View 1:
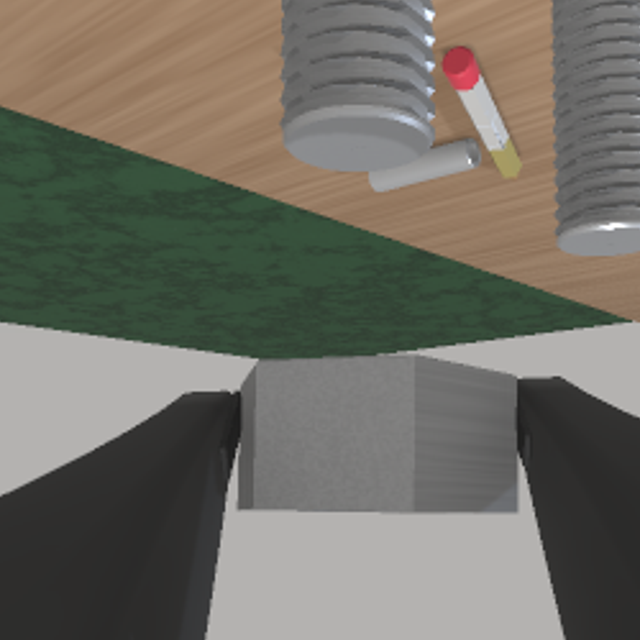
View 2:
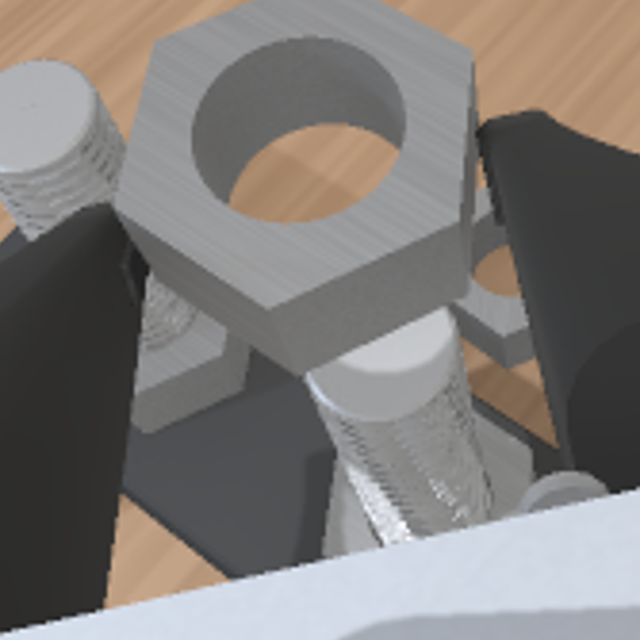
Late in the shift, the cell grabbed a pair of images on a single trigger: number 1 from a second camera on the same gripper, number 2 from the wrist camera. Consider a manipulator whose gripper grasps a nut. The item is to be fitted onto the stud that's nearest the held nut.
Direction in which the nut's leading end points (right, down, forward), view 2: [0.04, 0.58, 0.82]
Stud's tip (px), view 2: (379, 343)
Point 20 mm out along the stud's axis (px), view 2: (356, 270)
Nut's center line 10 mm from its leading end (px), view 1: (371, 456)
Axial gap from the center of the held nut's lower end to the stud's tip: 29.5 mm

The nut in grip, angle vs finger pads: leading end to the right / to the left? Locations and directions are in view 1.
Right
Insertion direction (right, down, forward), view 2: [0.07, 0.60, 0.79]
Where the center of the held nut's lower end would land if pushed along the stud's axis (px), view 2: (362, 324)

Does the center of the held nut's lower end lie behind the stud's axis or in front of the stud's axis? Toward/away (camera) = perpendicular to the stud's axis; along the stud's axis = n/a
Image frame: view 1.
Behind

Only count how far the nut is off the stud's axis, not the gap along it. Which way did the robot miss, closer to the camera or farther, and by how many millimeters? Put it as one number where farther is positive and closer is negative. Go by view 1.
+3.0 mm
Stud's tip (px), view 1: (358, 146)
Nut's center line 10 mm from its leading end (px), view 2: (309, 161)
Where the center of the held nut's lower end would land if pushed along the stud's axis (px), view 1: (371, 155)
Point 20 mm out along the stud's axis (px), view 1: (358, 301)

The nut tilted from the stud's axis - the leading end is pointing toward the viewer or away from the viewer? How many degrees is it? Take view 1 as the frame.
2.3° away

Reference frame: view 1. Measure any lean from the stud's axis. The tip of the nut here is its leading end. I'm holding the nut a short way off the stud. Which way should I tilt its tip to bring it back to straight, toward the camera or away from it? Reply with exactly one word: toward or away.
toward
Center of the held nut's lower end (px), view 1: (372, 379)
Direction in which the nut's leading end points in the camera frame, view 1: [0.01, -1.00, 0.09]
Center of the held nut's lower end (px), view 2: (323, 207)

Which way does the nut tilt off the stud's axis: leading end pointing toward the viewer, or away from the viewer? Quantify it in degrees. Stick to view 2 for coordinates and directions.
2.4° away

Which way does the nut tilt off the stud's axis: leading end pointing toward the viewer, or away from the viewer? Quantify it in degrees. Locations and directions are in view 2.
2.4° away
